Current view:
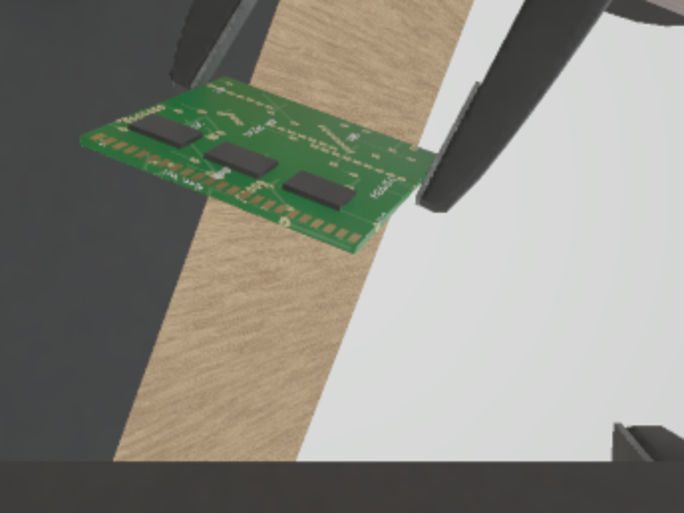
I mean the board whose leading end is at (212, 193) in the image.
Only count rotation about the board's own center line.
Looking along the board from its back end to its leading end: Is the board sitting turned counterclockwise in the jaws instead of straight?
no

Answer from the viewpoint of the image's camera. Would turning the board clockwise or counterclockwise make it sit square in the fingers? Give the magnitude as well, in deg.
clockwise, 5 degrees

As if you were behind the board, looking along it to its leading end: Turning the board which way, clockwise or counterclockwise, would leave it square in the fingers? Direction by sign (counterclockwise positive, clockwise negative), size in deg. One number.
5

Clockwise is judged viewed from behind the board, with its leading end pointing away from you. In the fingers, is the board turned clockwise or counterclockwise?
clockwise
